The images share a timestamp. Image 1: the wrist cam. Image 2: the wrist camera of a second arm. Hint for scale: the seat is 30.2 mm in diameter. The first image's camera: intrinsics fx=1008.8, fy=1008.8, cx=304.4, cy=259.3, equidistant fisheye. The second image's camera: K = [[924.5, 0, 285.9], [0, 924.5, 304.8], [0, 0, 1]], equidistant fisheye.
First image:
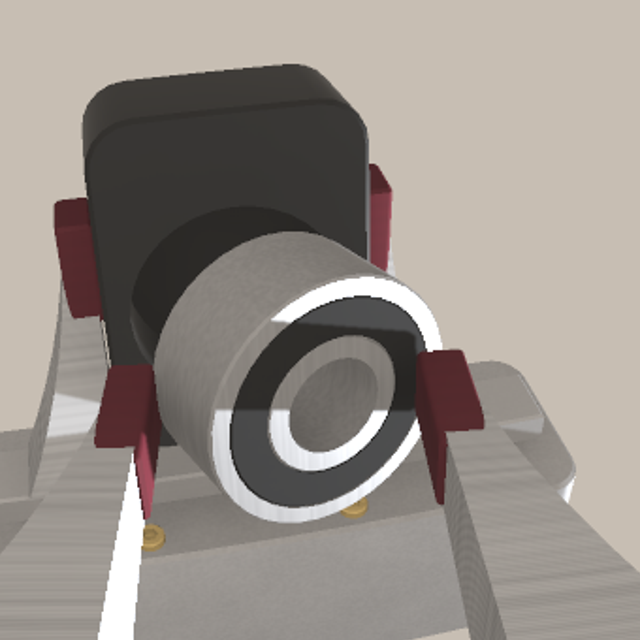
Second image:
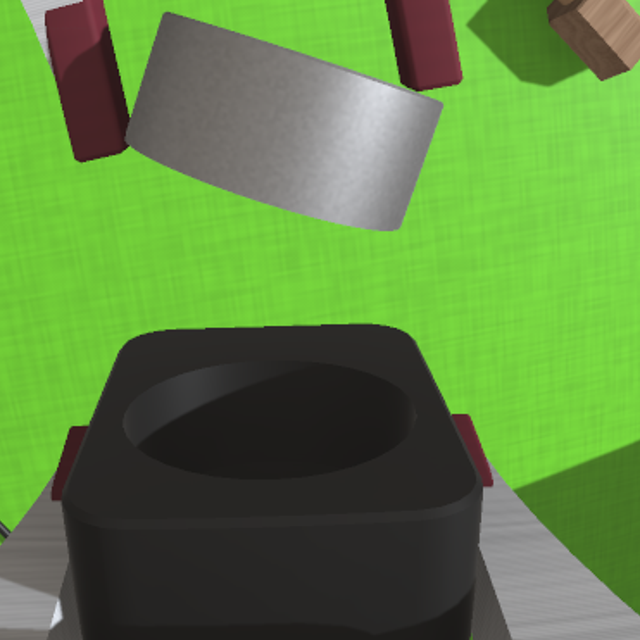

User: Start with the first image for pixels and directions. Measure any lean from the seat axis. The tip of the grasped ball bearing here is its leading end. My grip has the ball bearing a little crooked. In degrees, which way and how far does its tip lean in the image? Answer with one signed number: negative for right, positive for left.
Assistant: 19°
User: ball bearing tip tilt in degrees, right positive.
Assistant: -19
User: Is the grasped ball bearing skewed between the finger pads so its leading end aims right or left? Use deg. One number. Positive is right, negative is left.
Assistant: -30
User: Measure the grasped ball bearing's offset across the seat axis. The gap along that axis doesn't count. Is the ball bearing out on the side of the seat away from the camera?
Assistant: No
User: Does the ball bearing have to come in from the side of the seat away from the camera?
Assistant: No
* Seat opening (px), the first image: (239, 307)
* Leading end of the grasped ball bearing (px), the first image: (270, 353)
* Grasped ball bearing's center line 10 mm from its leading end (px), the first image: (317, 392)
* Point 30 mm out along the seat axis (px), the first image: (283, 432)
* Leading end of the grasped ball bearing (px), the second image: (263, 178)
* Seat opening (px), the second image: (269, 411)
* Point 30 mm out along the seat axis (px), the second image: (260, 117)
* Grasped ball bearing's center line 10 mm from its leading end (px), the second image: (294, 86)
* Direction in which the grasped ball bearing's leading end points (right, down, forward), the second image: [-0.31, 0.91, 0.26]
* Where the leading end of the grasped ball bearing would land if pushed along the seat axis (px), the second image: (269, 388)
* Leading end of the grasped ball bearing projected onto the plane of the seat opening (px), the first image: (237, 266)
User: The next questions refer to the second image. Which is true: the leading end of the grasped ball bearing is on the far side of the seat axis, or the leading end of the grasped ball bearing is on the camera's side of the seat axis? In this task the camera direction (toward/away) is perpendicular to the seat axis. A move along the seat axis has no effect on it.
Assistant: Far side
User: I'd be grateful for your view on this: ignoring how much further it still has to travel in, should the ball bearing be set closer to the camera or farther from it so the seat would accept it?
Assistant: closer
